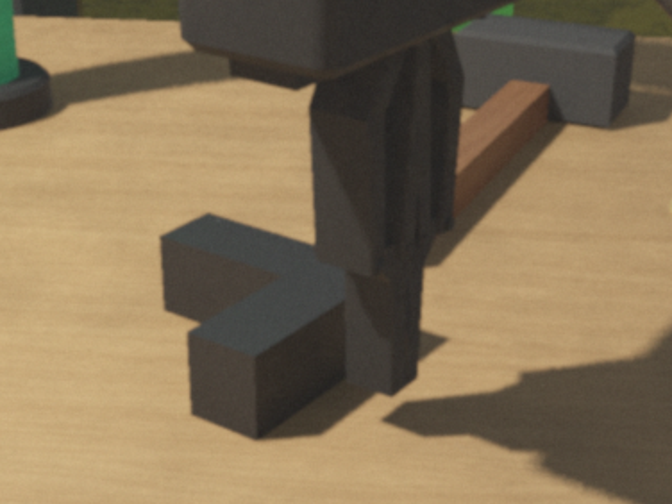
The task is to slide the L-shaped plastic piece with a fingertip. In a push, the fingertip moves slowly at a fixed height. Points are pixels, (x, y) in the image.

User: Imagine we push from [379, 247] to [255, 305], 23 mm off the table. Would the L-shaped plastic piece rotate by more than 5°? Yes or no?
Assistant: No

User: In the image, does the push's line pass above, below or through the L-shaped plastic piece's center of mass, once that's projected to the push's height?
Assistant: Through it
